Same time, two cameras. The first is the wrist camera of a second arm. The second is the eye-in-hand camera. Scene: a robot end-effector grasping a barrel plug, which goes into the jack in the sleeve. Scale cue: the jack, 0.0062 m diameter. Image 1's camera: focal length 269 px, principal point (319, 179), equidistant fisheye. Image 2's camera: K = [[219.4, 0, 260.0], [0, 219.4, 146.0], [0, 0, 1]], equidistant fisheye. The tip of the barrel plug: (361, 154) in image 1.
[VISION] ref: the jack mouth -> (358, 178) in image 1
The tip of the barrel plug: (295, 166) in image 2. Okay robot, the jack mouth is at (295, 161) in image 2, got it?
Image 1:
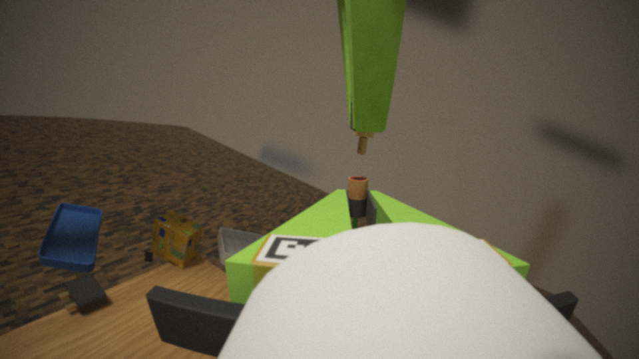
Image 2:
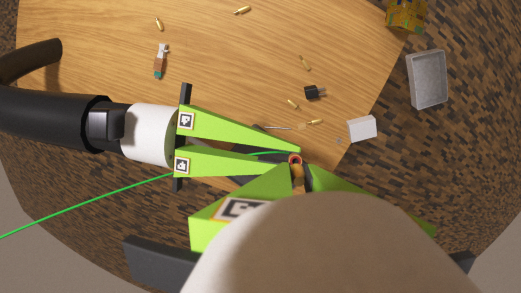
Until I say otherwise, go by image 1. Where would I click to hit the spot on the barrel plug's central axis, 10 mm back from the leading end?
(363, 138)
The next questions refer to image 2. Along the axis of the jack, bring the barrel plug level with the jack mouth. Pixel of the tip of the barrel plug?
(294, 162)
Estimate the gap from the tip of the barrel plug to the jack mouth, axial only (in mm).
15.5 mm
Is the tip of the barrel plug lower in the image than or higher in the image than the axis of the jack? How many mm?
lower, 0.7 mm
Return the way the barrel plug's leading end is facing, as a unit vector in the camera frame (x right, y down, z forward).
[0.06, -0.25, 0.97]
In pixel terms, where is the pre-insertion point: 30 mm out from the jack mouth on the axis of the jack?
(296, 169)
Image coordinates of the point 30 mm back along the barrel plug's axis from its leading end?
(298, 179)
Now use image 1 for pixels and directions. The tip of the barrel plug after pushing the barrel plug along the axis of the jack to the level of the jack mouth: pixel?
(359, 178)
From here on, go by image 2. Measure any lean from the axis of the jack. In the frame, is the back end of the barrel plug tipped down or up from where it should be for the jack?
down
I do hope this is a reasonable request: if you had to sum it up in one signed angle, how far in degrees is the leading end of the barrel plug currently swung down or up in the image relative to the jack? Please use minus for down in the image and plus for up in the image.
+5.3°
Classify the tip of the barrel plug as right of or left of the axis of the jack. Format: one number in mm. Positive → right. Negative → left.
-0.9
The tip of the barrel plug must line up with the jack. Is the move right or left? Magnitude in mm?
right, 0.9 mm
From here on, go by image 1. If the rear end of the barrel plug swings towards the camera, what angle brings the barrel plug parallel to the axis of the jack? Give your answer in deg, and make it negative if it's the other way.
4.3
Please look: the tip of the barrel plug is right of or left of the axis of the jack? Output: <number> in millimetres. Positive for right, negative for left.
0.9
